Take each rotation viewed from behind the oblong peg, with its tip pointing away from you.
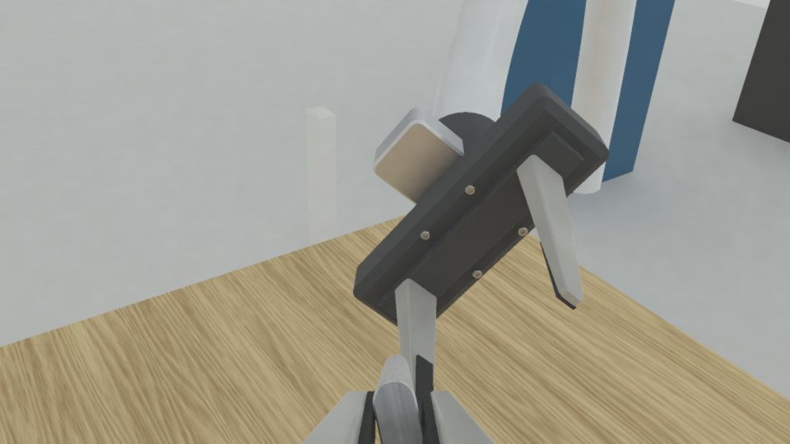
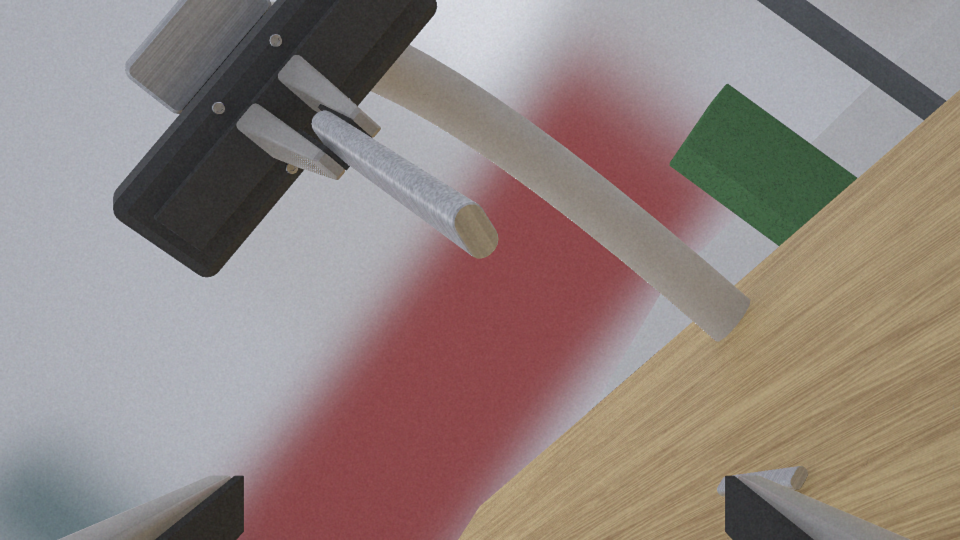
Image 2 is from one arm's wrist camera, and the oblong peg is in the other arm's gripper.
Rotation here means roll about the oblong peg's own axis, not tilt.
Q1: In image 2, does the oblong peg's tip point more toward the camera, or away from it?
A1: Toward
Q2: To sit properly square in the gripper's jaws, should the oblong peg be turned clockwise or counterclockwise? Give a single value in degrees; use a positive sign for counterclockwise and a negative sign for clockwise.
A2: -13
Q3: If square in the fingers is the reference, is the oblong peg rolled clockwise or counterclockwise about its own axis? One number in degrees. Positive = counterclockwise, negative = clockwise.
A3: 13
